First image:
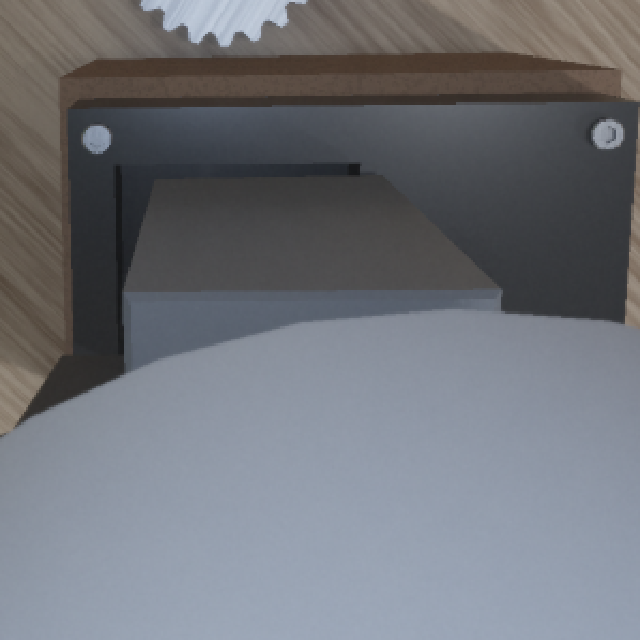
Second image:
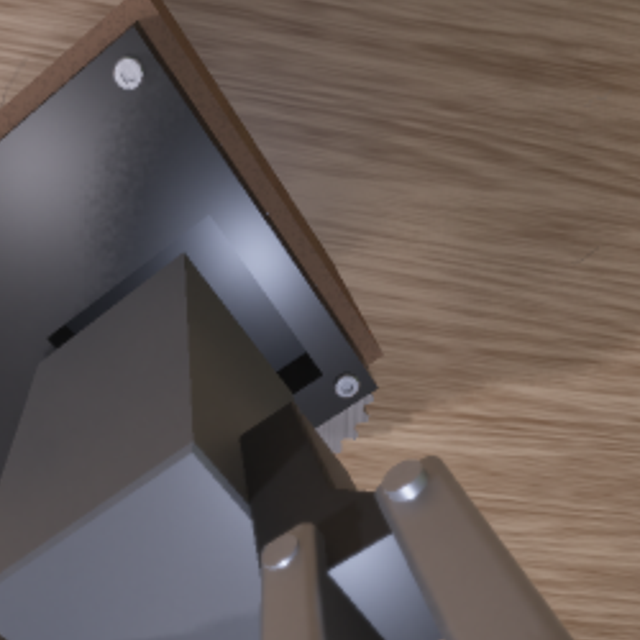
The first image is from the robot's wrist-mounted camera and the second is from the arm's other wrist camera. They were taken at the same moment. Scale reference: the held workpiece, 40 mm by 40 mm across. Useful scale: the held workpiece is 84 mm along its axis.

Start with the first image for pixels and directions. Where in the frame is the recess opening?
[235, 282]

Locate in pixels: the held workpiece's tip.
[268, 285]

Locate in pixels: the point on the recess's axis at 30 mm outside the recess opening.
[240, 327]

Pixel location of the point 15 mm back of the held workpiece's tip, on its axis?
[272, 306]

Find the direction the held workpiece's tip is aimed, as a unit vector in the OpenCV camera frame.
[0.09, -0.18, 0.98]

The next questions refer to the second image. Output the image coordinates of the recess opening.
[187, 356]

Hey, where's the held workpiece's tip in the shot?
[167, 377]

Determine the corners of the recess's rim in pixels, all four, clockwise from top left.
[46, 338], [209, 214], [323, 375], [169, 477]

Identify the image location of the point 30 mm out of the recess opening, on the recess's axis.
[190, 416]

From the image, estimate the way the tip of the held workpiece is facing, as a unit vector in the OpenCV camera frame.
[-0.03, -0.54, 0.84]

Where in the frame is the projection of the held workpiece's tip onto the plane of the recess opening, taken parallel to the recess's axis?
[167, 372]

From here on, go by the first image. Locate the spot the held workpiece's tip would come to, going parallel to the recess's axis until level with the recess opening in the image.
[267, 281]

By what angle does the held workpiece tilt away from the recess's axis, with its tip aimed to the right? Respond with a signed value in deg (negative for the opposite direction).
0

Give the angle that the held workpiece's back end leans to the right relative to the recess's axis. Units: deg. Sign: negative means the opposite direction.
0

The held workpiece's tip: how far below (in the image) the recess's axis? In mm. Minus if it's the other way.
-0.3

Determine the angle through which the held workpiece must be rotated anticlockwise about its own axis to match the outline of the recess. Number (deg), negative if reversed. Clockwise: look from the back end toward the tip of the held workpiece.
-1

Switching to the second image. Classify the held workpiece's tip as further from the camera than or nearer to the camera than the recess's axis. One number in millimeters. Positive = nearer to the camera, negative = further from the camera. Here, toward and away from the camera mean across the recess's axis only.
-3.6

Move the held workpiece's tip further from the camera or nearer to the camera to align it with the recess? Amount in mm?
3.6 mm nearer
